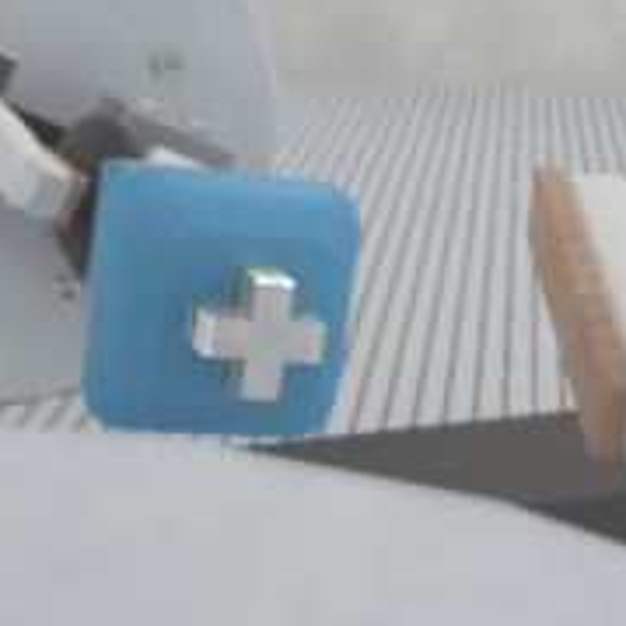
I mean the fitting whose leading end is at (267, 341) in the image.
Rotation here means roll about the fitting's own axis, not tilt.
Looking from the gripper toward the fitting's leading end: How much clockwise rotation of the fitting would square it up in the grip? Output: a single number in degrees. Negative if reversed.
-17

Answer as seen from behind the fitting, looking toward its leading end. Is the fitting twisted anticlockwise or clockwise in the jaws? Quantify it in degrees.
clockwise, 17°

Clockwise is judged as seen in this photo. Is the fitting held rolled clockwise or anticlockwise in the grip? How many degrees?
anticlockwise, 17°
